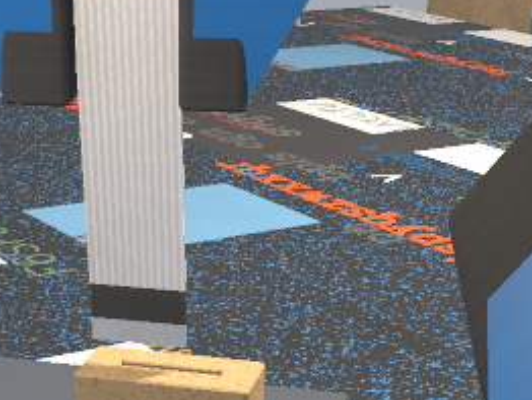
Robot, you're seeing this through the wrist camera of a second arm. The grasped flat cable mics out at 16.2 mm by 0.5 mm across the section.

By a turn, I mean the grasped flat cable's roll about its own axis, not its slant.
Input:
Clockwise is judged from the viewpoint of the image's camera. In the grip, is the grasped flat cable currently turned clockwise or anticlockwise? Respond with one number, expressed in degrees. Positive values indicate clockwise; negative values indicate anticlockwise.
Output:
9.7
